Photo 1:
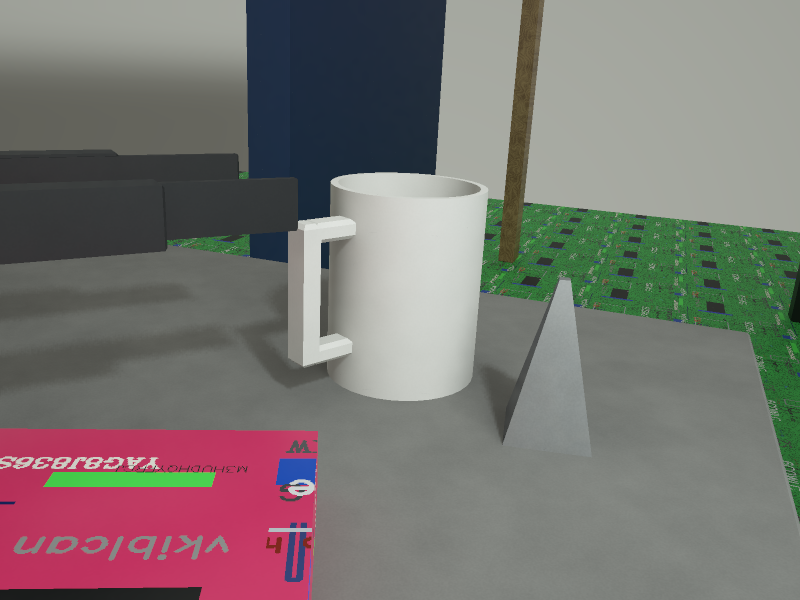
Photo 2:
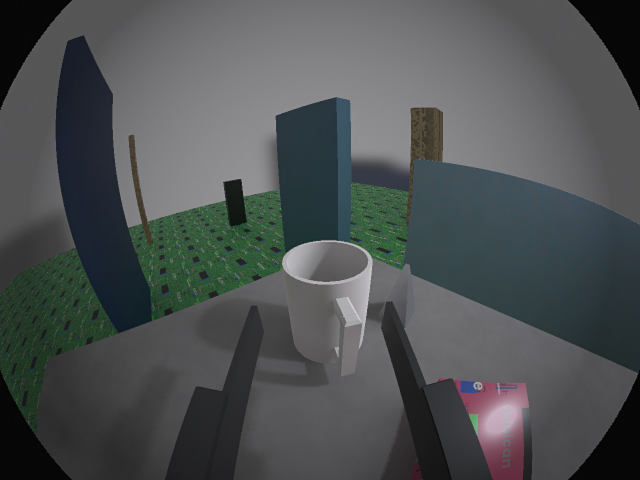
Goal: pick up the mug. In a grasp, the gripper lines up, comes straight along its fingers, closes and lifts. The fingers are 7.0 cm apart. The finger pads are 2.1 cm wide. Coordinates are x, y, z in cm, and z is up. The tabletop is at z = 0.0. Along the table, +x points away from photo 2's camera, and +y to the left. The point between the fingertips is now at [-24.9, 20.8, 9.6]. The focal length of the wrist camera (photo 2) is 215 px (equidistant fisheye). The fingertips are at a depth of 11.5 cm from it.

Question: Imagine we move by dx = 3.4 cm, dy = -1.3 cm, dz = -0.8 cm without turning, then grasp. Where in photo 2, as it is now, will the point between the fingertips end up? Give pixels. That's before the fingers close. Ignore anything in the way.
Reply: [340, 292]

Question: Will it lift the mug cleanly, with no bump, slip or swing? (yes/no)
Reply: yes
